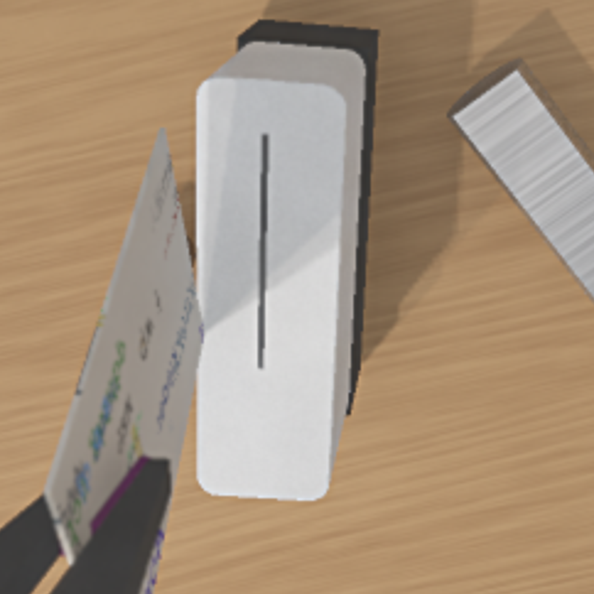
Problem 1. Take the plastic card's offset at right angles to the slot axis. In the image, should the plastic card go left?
No
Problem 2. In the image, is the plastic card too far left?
Yes
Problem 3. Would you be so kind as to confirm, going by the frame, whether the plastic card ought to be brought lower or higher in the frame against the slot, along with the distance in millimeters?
Lower, 7.5 mm
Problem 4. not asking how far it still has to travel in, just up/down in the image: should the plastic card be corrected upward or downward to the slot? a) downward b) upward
a
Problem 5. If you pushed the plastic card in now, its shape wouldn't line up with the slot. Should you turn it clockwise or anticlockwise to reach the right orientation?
Turn it clockwise.
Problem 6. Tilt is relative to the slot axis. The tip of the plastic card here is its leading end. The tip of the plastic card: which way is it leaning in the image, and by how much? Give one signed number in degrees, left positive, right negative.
4°
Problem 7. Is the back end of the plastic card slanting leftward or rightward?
It slants rightward.
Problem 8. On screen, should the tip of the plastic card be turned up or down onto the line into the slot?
down
